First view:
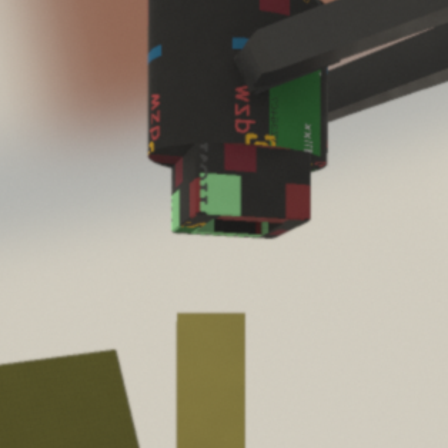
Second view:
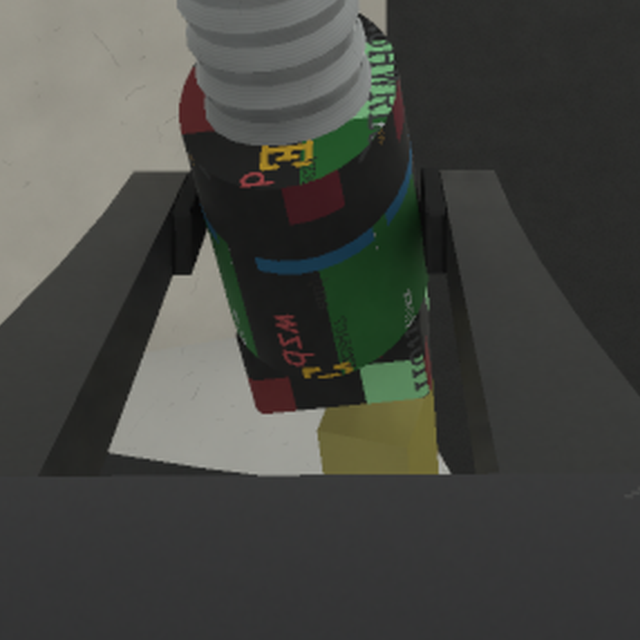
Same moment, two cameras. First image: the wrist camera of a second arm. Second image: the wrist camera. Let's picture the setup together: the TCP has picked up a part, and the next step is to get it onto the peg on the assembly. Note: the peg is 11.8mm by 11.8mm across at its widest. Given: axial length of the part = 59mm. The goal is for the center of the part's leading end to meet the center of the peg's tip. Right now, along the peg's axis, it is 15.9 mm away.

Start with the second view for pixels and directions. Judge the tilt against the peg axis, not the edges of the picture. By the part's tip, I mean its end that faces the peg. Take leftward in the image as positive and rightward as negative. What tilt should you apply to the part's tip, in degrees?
4°

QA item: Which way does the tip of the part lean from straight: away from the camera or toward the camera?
The tip leans 2° toward the camera.

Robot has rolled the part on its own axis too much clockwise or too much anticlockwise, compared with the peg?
anticlockwise

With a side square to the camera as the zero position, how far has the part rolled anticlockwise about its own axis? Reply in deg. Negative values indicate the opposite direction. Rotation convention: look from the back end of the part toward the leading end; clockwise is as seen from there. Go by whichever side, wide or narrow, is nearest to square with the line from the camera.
-10

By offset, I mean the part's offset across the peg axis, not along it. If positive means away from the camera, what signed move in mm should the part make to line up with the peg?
+3.9 mm

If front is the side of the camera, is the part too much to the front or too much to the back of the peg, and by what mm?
Too much to the front, 3.9 mm.
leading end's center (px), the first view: (238, 227)
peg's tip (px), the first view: (212, 318)
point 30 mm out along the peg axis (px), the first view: (212, 150)
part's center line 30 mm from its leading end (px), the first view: (239, 54)
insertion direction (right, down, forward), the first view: [0.00, 1.00, -0.03]
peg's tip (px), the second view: (375, 403)
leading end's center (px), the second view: (344, 342)
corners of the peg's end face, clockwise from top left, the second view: (345, 360), (432, 376), (407, 448), (316, 430)
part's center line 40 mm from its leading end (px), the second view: (285, 72)
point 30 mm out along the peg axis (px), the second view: (357, 229)
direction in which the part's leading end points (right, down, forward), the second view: [0.14, 0.81, 0.57]
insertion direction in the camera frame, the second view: [0.07, 0.81, 0.59]
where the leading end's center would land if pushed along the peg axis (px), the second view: (355, 430)
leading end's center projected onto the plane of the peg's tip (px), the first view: (238, 317)
